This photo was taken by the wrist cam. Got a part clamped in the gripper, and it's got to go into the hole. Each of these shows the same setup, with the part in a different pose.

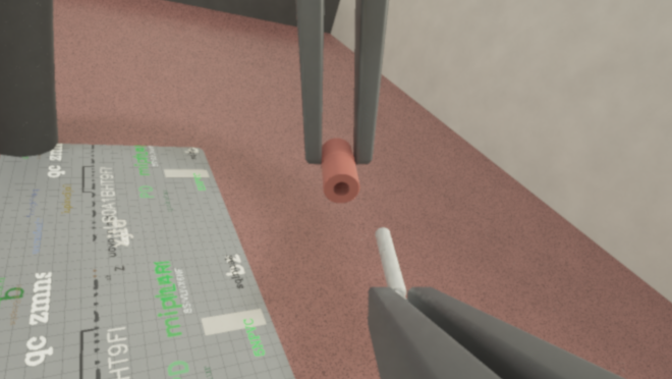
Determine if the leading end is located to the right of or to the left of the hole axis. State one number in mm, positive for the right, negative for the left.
10.6

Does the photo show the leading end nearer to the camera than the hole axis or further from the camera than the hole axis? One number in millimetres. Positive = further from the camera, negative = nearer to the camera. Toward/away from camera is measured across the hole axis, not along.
3.0

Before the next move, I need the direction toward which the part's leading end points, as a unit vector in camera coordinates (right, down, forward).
[-0.01, -0.55, 0.84]

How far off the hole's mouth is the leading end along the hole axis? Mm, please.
25.1 mm

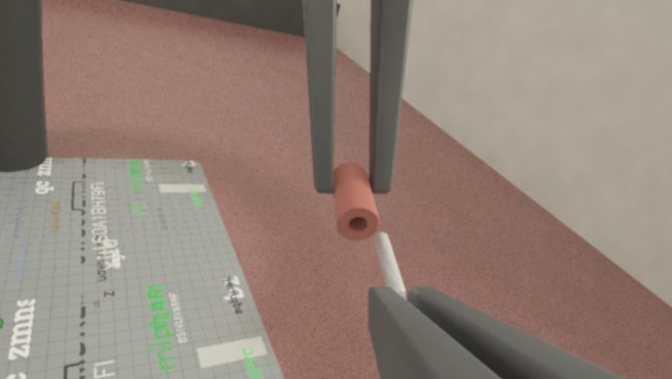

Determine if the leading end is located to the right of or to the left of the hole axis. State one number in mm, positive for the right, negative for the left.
6.1

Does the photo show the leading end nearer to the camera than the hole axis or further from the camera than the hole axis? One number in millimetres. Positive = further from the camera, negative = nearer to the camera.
6.7

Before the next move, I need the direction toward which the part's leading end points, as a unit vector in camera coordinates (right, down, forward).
[-0.01, -0.49, 0.87]

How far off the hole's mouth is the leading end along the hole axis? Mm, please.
0.4 mm

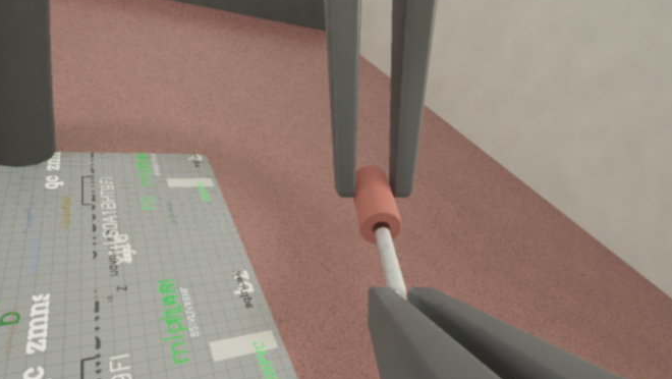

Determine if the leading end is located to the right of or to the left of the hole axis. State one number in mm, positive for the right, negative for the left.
0.0

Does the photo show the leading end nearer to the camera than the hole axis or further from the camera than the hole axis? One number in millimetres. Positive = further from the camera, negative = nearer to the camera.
0.0

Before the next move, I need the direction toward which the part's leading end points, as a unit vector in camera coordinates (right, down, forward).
[-0.01, -0.55, 0.84]

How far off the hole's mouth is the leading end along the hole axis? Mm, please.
1.8 mm

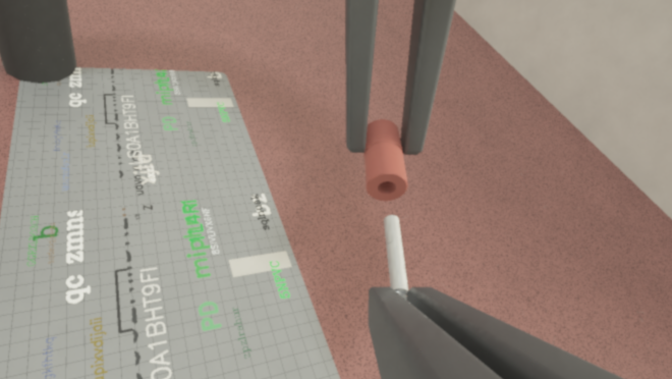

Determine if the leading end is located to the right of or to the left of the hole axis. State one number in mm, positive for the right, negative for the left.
0.2

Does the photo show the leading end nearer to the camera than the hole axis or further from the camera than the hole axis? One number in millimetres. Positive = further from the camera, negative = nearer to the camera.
-0.4

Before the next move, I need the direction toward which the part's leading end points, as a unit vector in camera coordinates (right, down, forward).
[0.06, -0.72, 0.70]

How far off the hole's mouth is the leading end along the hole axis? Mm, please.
13.9 mm

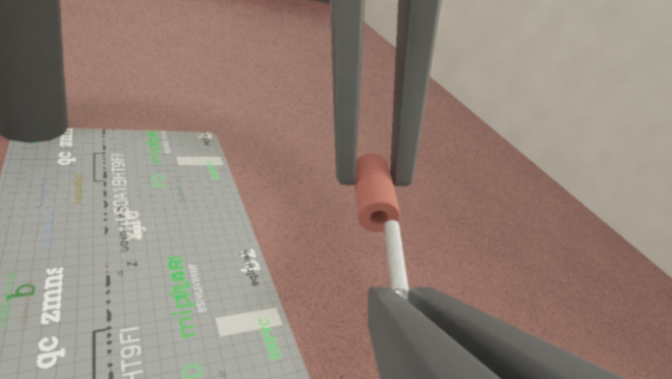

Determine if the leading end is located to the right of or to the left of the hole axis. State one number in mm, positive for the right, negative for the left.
3.3

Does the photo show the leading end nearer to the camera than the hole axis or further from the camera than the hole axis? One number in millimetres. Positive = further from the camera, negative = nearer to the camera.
-0.7

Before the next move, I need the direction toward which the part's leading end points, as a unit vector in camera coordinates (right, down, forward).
[0.07, -0.65, 0.76]

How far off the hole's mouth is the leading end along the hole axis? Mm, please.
5.1 mm
